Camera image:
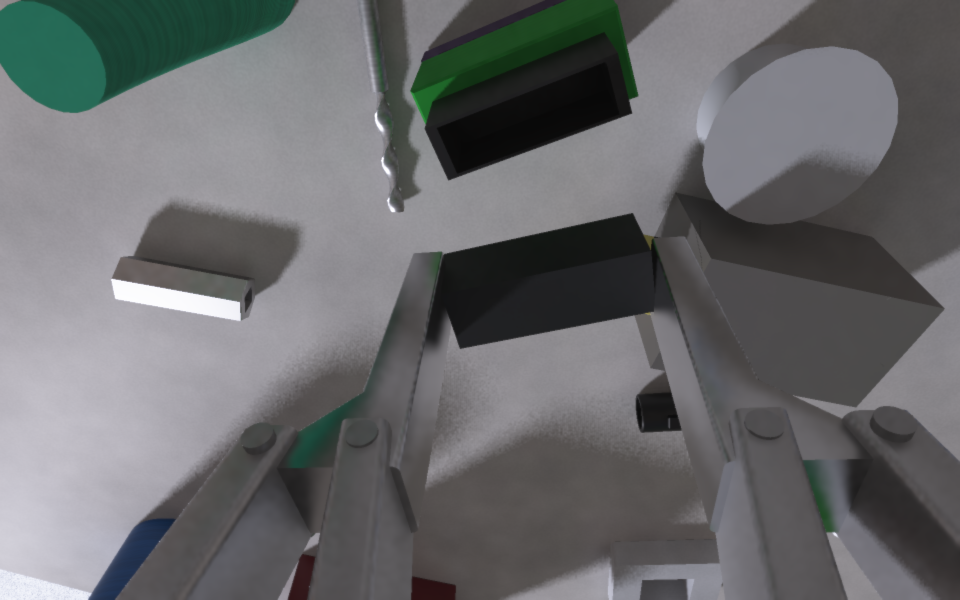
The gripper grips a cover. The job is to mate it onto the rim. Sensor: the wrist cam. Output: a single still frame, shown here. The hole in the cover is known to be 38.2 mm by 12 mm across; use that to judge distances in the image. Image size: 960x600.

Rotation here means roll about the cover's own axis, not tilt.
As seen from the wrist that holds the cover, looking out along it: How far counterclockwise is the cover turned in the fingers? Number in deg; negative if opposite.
+7

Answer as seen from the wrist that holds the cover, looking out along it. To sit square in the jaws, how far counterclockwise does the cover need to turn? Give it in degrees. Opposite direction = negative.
-7

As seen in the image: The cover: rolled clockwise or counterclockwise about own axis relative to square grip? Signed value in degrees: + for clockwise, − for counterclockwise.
-7

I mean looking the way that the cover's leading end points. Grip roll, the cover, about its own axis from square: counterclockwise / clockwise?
Counterclockwise
